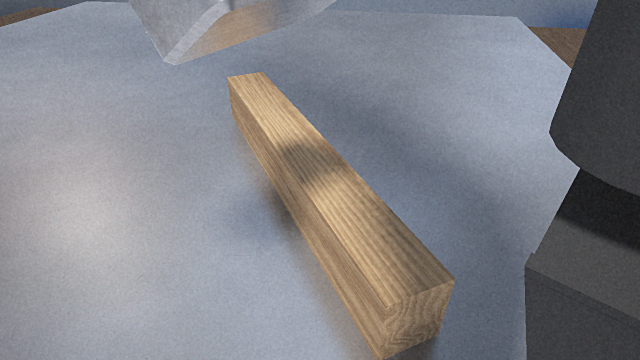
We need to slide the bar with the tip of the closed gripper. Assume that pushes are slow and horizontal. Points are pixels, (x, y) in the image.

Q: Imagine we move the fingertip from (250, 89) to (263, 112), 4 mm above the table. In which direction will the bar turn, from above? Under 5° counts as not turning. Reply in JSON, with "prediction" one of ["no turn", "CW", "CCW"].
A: {"prediction": "no turn"}
